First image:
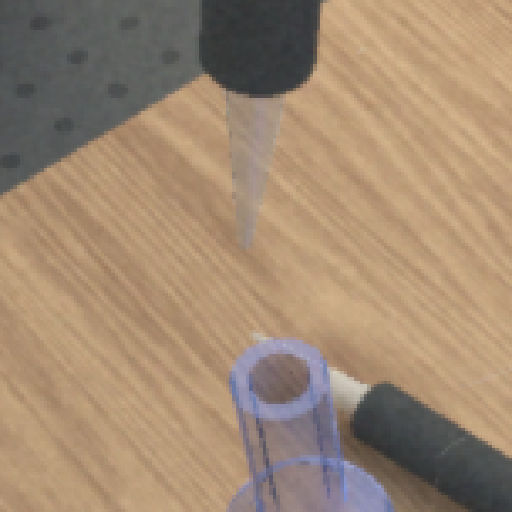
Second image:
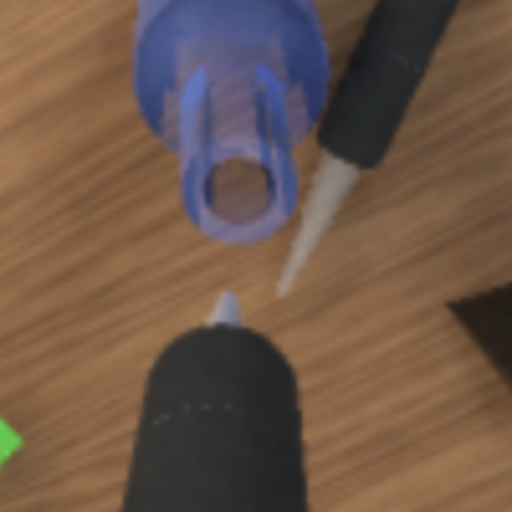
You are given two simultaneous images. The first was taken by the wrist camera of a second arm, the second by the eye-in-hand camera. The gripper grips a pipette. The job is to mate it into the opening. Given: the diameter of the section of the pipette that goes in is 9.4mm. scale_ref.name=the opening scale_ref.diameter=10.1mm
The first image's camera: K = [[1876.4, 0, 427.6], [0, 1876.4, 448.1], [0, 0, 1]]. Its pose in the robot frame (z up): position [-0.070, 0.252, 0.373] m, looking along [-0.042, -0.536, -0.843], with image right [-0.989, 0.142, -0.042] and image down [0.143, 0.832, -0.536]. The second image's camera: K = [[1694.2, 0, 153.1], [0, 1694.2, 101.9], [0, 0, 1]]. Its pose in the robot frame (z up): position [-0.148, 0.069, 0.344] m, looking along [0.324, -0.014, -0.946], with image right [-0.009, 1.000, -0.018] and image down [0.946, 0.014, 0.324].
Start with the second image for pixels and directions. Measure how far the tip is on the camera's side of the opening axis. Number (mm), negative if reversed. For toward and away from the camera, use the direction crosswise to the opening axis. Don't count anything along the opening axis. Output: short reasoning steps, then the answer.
The second image: tip at (227, 298), opening at (239, 190)
The first image: tip at (245, 245), opening at (279, 378)
Let g be the gap along the axis, d the offset away from the second image's camera, and s the offset to the right in the second image
s ≈ -2.5 mm
In the second image it looks 12.8 mm out along the axis: 0.37 g + 0.93 d + 0.01 s = 12.8
In the first image it looks 20.1 mm out along the axis: 0.58 g - 0.03 d - 0.82 s = 20.1
Solving: g = 31.2 mm, d = 1.4 mm
Final answer: -1.4
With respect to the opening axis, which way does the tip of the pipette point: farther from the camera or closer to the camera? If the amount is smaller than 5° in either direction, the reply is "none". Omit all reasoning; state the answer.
farther
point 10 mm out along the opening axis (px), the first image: (272, 341)
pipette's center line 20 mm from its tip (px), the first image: (251, 147)
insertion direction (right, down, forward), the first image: [0.04, 0.54, 0.84]
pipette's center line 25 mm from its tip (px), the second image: (224, 362)
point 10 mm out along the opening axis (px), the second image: (242, 219)
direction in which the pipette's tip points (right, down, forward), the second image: [0.06, -0.16, 0.99]
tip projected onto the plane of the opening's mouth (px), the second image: (222, 199)
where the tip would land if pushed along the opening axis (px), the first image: (269, 367)
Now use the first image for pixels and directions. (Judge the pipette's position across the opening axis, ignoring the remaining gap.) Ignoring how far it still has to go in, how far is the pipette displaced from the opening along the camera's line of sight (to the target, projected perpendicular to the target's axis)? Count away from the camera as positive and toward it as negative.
+2.4 mm
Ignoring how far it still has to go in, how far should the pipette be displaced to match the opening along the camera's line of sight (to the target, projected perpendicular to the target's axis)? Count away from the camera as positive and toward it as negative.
-2.4 mm
